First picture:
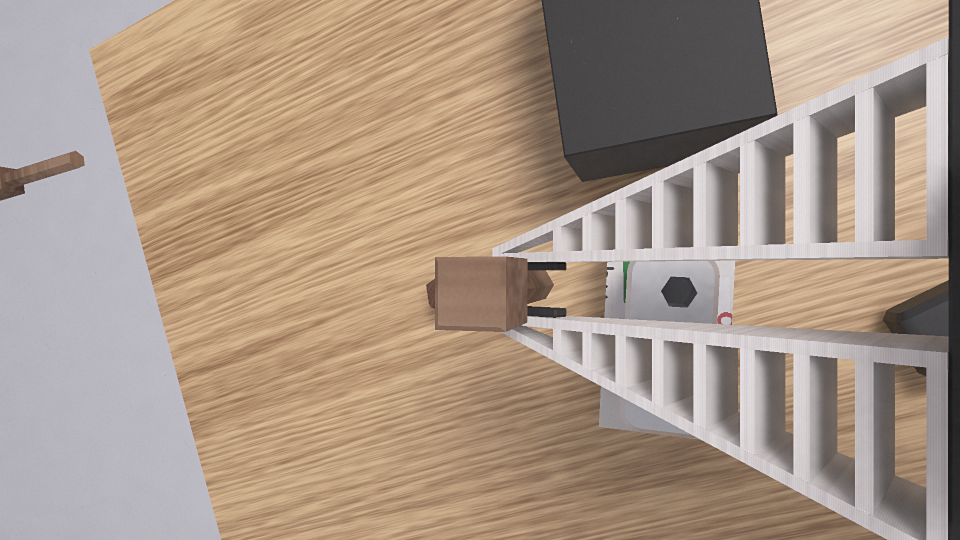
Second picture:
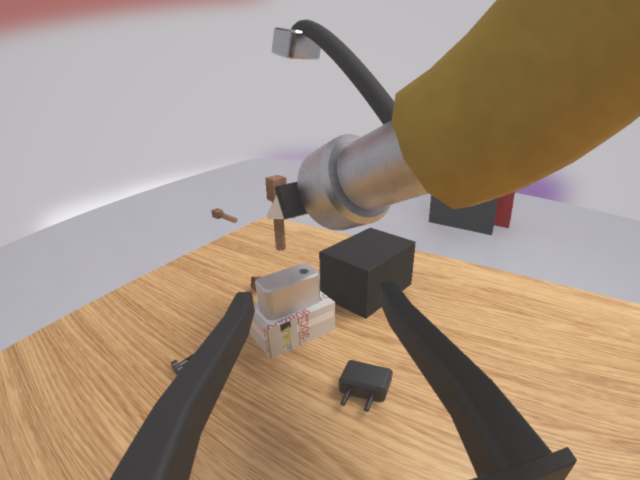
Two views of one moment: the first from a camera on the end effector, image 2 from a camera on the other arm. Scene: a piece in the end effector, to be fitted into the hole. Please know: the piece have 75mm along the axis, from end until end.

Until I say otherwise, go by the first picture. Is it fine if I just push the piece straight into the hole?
Not yet. Twist the piece 3 degrees clockwise, as seen from its tail end. Shift the piece 43.4 mm right and 2.2 mm toward the bottom of the picture. Then guide it straight in.
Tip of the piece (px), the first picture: (538, 284)
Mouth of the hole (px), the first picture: (679, 292)
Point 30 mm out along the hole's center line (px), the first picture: (685, 296)
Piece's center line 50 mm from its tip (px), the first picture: (499, 289)
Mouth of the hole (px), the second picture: (303, 271)
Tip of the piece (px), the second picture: (280, 248)
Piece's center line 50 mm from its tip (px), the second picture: (277, 202)
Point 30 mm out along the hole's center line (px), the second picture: (302, 242)
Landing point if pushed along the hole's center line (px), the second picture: (281, 254)
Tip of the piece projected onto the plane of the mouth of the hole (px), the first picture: (541, 284)
